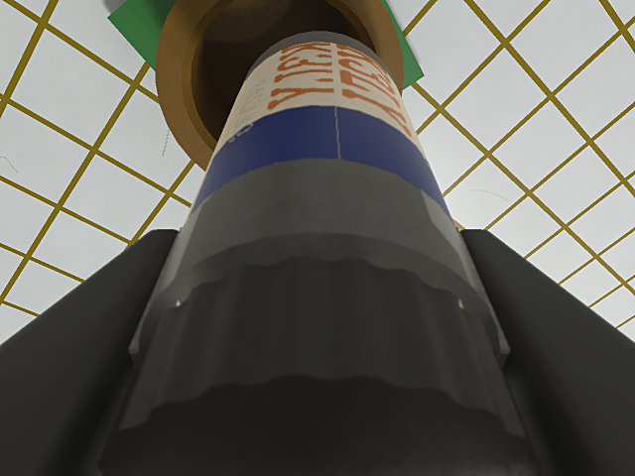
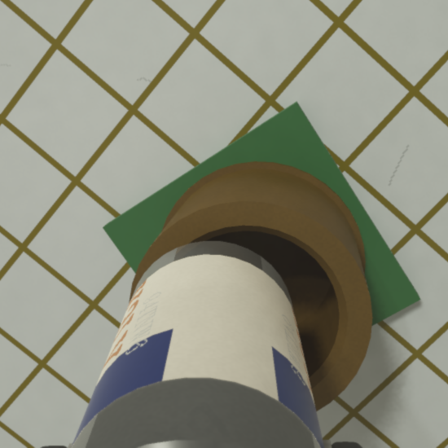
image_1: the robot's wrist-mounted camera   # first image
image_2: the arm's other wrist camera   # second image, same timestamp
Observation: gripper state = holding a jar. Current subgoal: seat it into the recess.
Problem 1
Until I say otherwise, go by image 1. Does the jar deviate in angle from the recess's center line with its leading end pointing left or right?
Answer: right
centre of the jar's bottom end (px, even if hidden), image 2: [212, 315]
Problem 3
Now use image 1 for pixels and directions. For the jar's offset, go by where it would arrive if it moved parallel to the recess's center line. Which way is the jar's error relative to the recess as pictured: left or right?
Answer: Right
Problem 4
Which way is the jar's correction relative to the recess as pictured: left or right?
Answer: Left
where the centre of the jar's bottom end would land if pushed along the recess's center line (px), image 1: [316, 104]
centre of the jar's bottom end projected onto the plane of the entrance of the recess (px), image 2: [215, 304]
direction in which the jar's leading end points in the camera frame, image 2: [-0.03, -0.24, 0.97]
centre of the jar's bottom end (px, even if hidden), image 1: [319, 113]
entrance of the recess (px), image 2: [248, 319]
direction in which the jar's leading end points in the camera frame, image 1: [0.00, -0.59, 0.81]
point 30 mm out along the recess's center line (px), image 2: [236, 380]
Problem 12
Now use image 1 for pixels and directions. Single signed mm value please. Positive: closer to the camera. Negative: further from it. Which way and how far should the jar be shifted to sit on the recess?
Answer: 5.3
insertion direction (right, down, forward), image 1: [-0.11, -0.59, 0.80]
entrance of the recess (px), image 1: [283, 91]
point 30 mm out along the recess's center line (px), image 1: [290, 140]
